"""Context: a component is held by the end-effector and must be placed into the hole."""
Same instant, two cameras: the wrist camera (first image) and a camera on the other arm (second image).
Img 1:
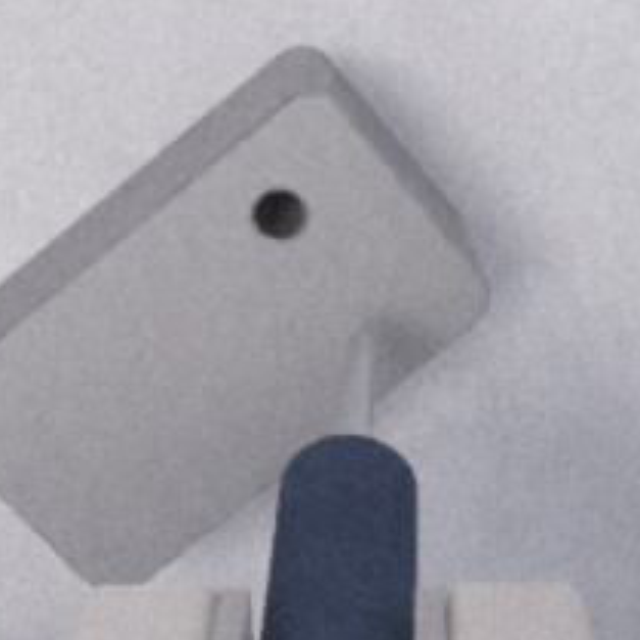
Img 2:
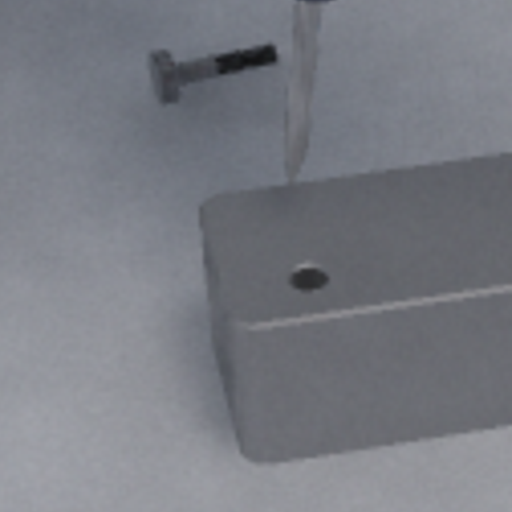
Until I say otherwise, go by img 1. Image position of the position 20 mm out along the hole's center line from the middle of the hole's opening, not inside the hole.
(286, 290)

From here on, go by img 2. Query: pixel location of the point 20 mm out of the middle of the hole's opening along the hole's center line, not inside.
(297, 123)

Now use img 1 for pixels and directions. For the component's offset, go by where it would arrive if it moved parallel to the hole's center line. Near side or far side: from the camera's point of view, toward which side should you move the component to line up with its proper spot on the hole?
Near side

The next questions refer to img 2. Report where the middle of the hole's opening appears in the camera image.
(308, 276)

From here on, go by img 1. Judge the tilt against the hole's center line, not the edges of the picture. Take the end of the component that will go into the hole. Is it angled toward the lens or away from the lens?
Toward the lens

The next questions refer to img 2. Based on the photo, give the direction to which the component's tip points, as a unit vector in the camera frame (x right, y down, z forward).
[-0.14, 0.76, 0.63]

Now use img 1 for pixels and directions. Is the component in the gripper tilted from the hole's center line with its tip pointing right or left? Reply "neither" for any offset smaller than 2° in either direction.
Right

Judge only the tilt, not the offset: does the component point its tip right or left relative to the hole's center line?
Right

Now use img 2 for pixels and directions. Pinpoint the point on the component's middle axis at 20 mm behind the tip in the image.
(307, 23)

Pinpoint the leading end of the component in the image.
(291, 185)

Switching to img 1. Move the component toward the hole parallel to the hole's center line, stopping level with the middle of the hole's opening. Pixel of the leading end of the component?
(357, 308)

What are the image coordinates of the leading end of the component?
(360, 327)

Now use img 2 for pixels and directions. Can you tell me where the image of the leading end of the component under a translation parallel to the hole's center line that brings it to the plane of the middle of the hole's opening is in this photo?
(293, 221)

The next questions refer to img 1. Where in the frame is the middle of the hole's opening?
(280, 216)

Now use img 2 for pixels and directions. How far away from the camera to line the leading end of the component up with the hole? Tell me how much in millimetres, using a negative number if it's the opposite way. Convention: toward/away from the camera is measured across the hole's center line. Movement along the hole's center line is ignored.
-10.9
